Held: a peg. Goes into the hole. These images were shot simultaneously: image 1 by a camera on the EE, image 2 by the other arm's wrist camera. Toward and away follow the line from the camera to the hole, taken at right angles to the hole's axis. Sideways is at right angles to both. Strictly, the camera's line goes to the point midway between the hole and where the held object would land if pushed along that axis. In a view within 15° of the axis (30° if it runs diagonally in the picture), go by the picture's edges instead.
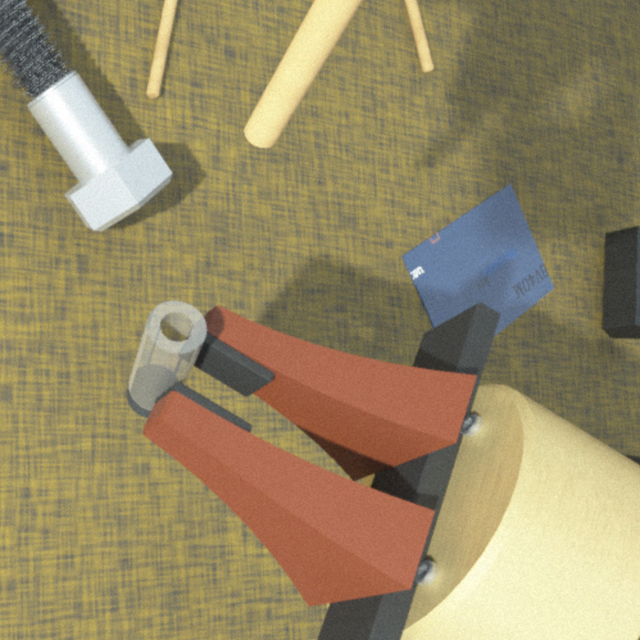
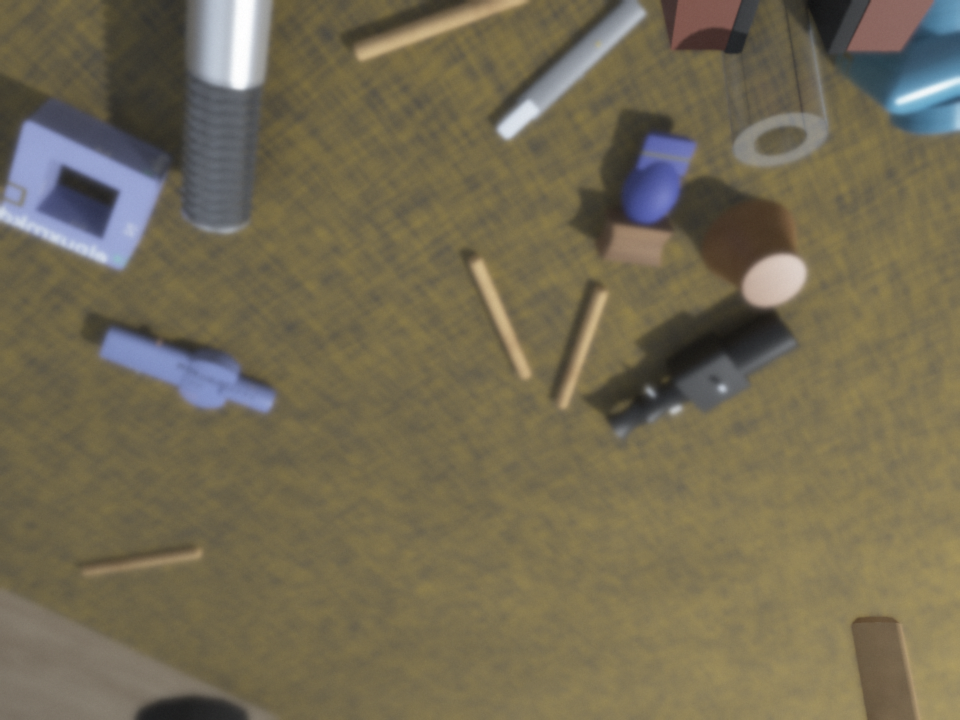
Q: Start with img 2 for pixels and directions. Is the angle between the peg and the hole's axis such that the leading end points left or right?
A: Left
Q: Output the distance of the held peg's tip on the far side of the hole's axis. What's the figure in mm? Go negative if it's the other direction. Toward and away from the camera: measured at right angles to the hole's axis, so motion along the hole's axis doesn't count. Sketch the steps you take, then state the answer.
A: Img 2: leading end at (874, 617), hole at (779, 141)
Img 1: leading end at (259, 136), hole at (176, 326)
Let g be the gap along the axis, d the offset away from img 2's camera, and s the offset to the right in img 2
s ≈ 2.3 mm
In img 2 it looks 48.5 mm out along the axis: 0.84 g + 0.54 d - 0.01 s = 48.5
In img 1 it looks 1.7 mm across the axis (right is positive): -0.93 d + 0.36 s = 1.7
Solving: g = 58.4 mm, d = -0.9 mm
Answer: -0.9
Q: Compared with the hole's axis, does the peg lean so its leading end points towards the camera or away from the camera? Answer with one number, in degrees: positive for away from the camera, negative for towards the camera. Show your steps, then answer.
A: If it were straight, the peg would be seen about 91° from end-on
It's seen about 85° from end-on
Its back end leans 91 - 85 = 6° towards the camera, so its leading end points away from the camera
Answer: 6
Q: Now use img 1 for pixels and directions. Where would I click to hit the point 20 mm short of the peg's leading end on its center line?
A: (322, 27)
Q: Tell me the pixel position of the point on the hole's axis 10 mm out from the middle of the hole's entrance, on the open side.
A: (186, 300)
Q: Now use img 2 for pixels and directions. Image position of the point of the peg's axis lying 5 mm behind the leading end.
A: (884, 671)
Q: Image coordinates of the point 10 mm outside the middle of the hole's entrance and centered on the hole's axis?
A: (789, 209)
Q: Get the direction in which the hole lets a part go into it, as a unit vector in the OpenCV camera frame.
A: [0.00, -0.95, 0.31]
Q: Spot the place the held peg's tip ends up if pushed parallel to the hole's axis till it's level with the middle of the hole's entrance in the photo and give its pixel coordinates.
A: (798, 132)
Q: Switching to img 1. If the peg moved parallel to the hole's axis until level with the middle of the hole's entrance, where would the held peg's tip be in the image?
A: (182, 337)
